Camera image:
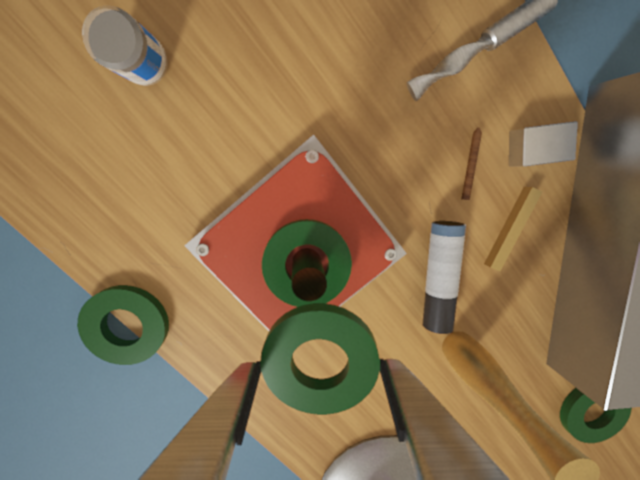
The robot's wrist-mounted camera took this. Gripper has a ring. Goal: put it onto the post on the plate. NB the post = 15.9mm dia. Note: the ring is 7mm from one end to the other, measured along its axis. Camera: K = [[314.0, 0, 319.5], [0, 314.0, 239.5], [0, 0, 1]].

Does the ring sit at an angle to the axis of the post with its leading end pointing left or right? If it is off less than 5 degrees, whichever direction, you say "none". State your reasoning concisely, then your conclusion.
Leading end at (320, 354)
10 mm back along its center line: (319, 370)
If it were straight, that would be at (322, 369)
The difference has a component of 3.1 px left
At about 2.57 px/mm, that's 3.1 / 2.57 = 1.2 mm
Its tail end leans asin(1.2 / 10) = 7° that way, so its leading end points right
So: right
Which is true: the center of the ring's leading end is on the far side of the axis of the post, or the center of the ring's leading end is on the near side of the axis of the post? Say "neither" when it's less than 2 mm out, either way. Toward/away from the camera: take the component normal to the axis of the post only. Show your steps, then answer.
Leading end at (320, 354), post at (309, 284)
Gap along the axis ≈ 13.7 mm
Pushed straight on, it lands at (318, 337)
Its miss has a component of 53.3 px to the far side
Scale that way ≈ 2.03 px/mm
Offset = 53.3 / 2.03 = 26.3 mm
So: far side
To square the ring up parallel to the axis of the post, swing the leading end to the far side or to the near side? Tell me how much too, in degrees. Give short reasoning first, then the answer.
Leading end at (320, 354)
10 mm back along its center line: (319, 370)
If it were straight, that would be at (322, 369)
The difference has a component of 0.5 px to the far side
At about 2.25 px/mm, that's 0.5 / 2.25 = 0.2 mm
Its tail end leans asin(0.2 / 10) = 1° that way, so its leading end points to the near side
So: 1 degree to the far side
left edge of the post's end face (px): (291, 287)
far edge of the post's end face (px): (311, 301)
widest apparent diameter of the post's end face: 36 px
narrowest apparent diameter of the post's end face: 33 px
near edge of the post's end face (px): (307, 267)
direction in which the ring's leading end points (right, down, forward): [0.04, -0.26, 0.97]
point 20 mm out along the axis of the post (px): (311, 303)
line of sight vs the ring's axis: 35 degrees
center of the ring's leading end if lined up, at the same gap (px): (310, 297)
